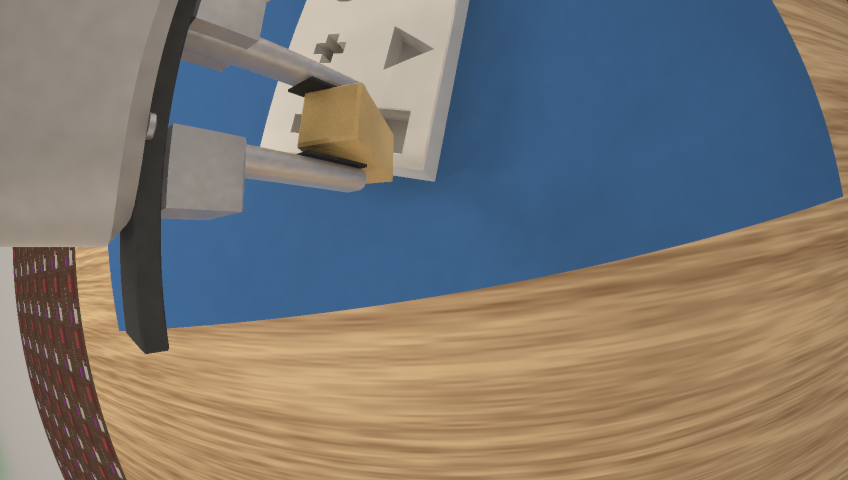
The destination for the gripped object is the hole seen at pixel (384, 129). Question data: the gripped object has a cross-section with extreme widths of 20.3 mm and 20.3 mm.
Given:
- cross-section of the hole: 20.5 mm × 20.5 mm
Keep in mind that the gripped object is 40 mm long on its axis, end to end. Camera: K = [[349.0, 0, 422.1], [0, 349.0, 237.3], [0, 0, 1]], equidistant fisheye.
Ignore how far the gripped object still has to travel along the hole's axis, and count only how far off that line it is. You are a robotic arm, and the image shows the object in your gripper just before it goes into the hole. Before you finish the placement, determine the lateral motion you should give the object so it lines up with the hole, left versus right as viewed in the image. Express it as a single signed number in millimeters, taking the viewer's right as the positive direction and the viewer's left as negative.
+1.1 mm

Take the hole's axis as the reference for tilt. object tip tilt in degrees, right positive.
-2

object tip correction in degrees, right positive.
2

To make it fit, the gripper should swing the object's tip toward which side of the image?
Right

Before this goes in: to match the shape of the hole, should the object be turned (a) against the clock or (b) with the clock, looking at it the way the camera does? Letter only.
b

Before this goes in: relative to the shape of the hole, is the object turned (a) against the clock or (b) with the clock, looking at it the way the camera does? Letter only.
a

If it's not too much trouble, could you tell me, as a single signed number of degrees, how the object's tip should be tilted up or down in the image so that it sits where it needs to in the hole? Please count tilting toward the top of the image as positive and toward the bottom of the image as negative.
+9°

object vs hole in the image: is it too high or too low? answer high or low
low

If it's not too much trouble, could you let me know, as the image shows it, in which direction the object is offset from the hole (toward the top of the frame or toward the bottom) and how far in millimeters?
Toward the bottom of the frame, 18.2 mm

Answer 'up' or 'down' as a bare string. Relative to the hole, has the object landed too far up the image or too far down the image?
down
